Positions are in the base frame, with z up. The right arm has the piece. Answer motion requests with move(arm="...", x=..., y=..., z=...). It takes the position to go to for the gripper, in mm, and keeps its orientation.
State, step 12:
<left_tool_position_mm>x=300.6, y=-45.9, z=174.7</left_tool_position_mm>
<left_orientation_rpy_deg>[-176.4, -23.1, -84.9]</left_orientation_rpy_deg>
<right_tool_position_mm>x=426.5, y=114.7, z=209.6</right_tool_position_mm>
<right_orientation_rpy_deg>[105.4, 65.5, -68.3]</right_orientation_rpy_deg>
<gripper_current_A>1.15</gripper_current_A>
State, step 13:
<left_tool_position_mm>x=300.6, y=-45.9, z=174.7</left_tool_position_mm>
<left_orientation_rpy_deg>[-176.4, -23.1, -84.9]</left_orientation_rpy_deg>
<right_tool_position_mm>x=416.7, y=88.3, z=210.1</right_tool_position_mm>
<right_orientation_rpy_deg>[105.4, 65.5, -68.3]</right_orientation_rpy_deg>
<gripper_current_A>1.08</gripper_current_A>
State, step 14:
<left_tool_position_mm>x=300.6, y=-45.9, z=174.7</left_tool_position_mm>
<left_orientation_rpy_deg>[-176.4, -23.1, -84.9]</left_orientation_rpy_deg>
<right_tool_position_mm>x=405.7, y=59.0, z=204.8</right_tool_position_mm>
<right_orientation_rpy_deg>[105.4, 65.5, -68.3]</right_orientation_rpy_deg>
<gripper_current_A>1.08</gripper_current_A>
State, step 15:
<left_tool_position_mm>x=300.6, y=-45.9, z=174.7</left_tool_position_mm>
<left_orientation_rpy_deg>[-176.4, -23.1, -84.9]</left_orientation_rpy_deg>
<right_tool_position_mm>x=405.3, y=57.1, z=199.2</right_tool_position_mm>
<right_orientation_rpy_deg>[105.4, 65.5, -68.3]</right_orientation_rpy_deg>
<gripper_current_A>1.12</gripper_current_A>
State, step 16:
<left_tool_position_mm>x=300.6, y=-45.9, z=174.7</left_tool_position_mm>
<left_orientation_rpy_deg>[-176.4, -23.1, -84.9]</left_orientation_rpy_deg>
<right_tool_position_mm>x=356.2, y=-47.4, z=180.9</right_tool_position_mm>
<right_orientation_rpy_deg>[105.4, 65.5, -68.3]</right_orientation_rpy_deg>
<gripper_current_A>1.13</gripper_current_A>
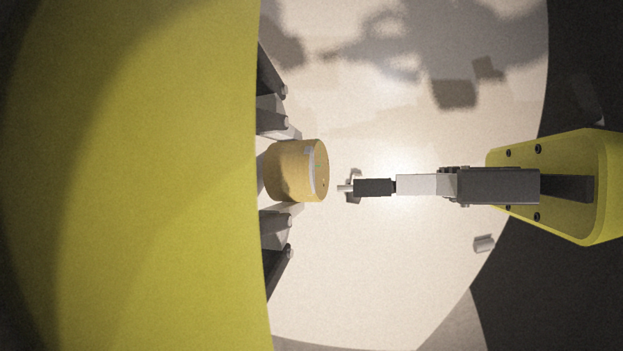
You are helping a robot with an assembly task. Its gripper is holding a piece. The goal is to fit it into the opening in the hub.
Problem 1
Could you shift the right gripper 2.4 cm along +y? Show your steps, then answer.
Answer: Now at x=356.2, y=-47.4, z=180.9
Move by x=0.0, y=24.0, z=0.0
x: 356.2 + 0.0 = 356.2
y: -47.4 + 24.0 = -23.4
z: 180.9 + 0.0 = 180.9
Answer: move(arm="right", x=356.2, y=-23.4, z=180.9)
